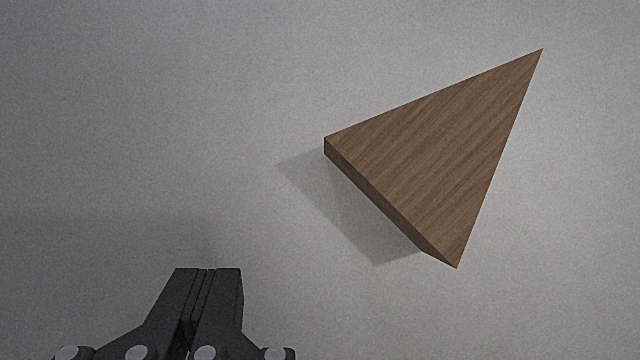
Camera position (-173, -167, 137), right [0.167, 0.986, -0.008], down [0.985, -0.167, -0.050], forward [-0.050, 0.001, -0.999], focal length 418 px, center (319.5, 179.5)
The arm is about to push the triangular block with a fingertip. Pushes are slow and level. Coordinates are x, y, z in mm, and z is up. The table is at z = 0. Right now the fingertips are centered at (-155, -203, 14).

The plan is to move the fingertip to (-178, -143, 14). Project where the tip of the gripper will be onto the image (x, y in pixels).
(401, 170)

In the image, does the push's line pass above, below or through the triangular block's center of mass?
Through it

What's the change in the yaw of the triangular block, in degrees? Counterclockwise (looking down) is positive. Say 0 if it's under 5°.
0
